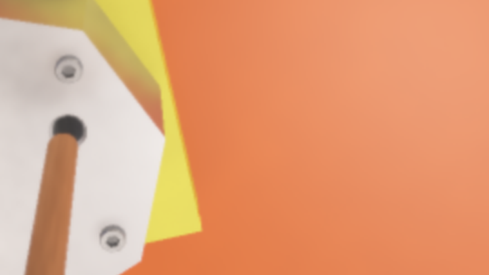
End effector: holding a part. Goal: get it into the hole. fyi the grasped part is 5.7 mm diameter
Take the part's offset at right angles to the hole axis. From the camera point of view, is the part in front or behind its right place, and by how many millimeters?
In front, 3.1 mm
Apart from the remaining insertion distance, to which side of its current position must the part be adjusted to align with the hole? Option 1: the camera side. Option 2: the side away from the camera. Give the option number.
2
